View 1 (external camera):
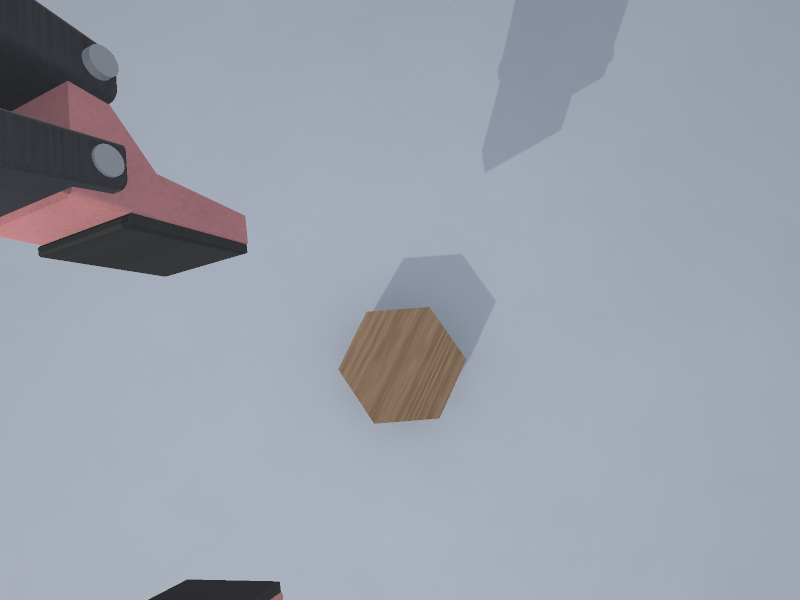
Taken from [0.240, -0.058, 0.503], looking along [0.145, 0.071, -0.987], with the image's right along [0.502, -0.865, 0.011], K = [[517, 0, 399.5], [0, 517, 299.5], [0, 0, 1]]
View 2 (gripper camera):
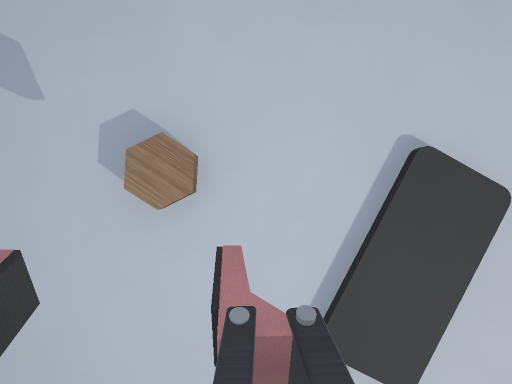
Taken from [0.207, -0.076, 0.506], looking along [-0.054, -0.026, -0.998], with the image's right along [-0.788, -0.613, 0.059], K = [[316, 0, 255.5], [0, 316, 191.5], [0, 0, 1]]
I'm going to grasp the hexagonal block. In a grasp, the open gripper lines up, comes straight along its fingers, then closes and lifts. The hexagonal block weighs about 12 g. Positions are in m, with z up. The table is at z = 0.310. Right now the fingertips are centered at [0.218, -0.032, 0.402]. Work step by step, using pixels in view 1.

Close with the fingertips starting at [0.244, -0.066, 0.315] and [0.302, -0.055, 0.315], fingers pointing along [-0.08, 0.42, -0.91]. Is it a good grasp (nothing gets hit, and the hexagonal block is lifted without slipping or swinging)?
Open fingertips: [420, 384] and [471, 234]
Their height above the table: 0.005 m
Way in: a finger hits the hexagonal block at [449, 395].
Answer: No
